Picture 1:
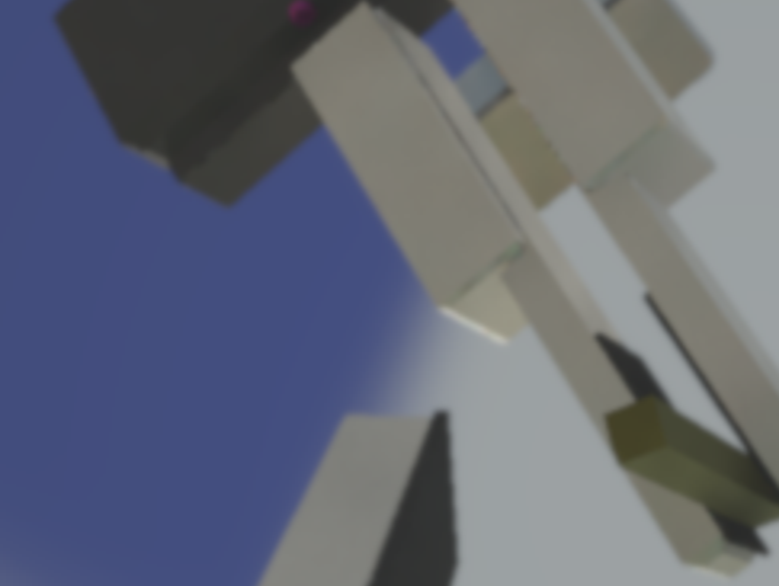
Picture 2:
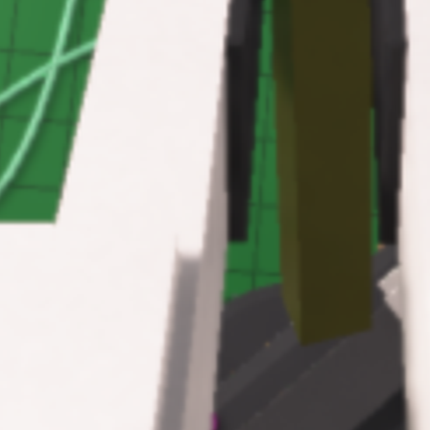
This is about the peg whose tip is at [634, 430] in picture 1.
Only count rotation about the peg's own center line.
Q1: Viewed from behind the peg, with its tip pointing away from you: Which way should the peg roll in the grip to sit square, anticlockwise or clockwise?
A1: Clockwise
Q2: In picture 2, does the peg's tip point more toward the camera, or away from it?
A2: Away
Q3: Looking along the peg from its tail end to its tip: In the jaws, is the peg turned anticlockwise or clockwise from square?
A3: Anticlockwise
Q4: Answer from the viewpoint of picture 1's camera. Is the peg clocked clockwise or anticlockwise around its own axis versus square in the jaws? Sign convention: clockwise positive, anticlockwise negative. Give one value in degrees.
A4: 17.0
